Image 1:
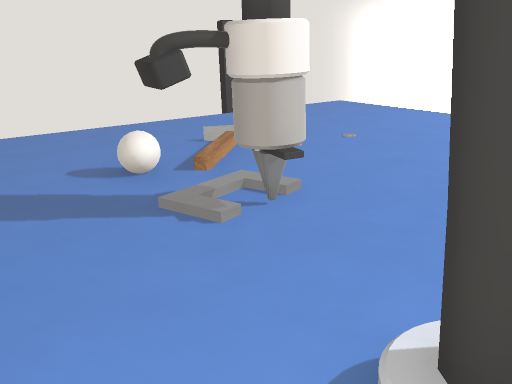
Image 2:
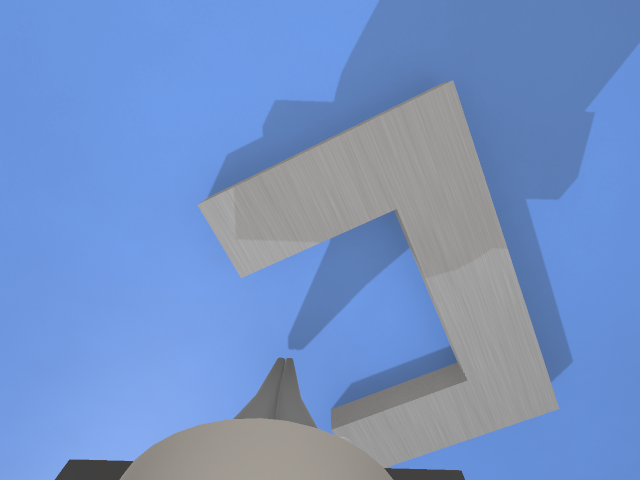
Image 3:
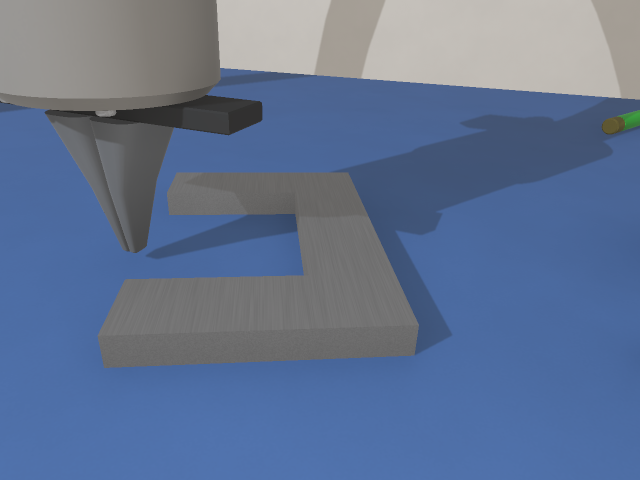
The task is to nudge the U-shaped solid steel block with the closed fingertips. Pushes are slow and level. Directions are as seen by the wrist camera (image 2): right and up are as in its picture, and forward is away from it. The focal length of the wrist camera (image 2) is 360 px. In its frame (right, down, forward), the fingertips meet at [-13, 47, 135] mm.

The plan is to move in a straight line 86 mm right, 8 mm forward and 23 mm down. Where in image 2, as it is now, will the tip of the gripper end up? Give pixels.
[503, 415]

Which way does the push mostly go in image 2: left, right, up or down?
right

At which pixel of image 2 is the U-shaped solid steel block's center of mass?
[416, 300]

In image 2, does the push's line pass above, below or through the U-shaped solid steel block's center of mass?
Below it

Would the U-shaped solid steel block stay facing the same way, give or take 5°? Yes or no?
No
